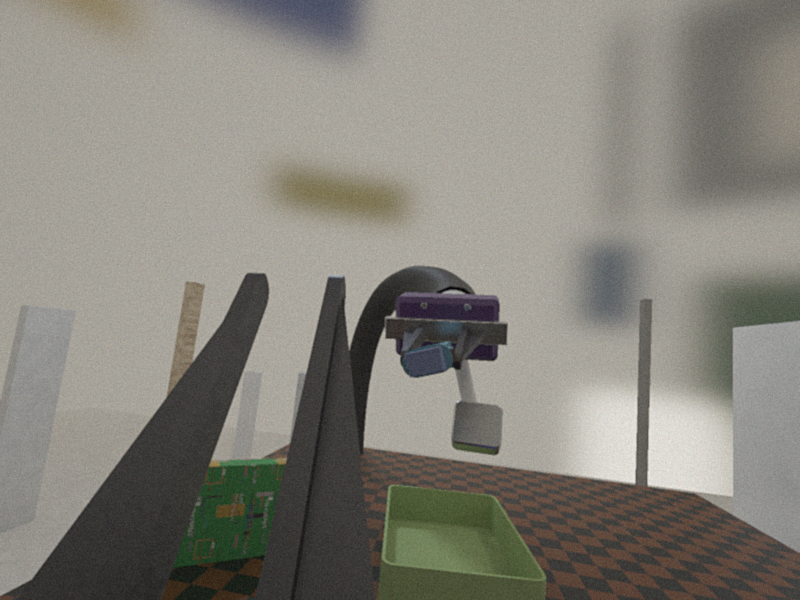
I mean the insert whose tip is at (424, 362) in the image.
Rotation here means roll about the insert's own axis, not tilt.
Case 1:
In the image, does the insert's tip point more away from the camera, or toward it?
Toward
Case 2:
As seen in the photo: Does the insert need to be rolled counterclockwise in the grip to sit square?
No
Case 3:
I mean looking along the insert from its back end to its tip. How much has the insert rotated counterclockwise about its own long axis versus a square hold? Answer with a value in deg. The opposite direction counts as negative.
-15.2
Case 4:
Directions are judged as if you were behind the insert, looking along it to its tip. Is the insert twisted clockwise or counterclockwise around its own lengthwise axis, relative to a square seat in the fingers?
Clockwise
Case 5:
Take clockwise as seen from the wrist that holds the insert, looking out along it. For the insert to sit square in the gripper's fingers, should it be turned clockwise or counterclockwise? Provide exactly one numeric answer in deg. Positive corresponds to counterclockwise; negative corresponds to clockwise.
15.2
